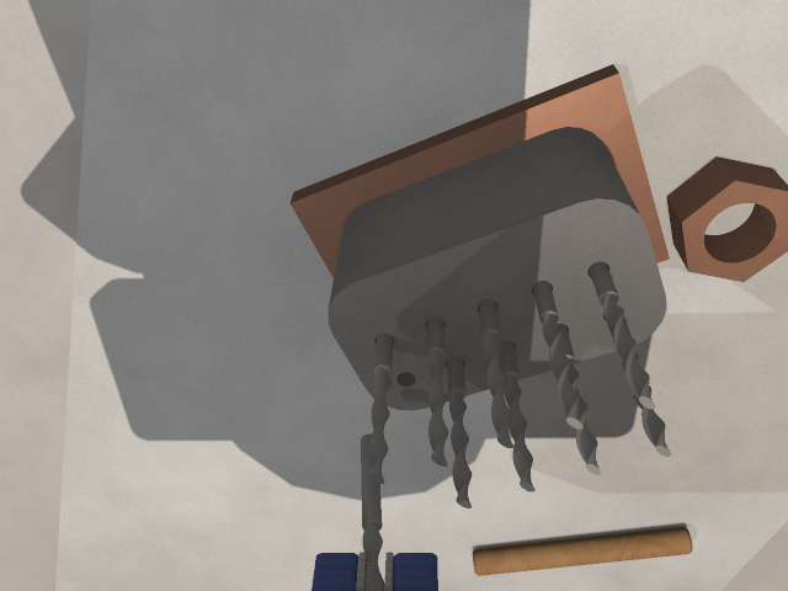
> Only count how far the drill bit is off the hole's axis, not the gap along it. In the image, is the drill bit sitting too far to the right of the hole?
No
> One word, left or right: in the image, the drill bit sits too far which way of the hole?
left
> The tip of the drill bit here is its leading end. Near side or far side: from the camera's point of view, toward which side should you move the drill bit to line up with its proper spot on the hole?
Near side
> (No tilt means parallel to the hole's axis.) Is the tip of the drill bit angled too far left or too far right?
Too far left
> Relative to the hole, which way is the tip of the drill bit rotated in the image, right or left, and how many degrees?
Left, 4 degrees
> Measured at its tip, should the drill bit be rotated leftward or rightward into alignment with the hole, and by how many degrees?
Rightward, 4°
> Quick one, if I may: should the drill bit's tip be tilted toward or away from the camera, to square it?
Toward
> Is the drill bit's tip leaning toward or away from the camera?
It's leaning away from the camera.
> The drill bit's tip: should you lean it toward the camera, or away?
toward
